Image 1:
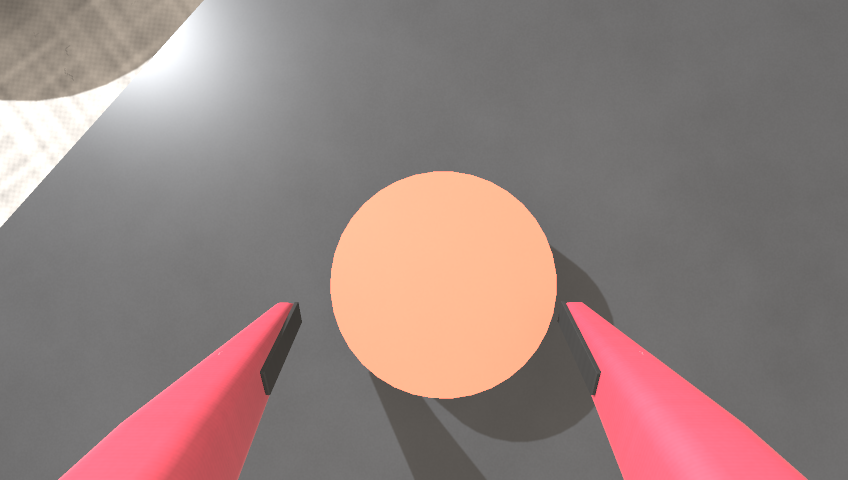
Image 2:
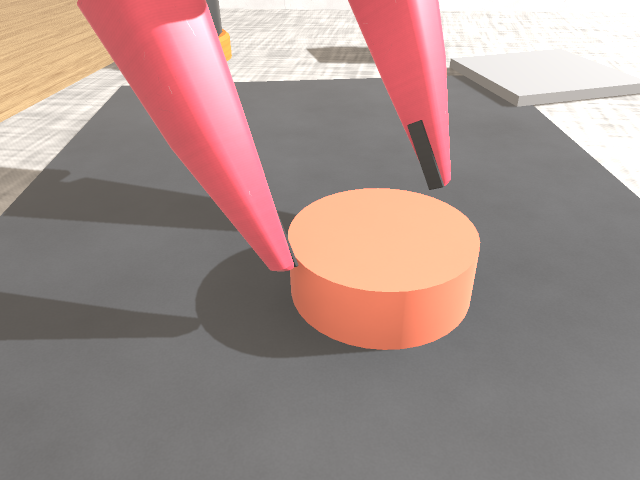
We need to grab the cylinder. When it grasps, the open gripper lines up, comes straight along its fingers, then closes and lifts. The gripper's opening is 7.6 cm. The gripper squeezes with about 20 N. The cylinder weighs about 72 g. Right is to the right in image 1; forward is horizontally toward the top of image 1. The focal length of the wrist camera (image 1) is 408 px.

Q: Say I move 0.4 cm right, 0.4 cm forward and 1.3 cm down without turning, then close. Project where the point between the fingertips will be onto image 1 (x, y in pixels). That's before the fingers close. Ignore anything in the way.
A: (441, 295)

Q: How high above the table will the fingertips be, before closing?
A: 0.9 cm

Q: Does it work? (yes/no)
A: yes
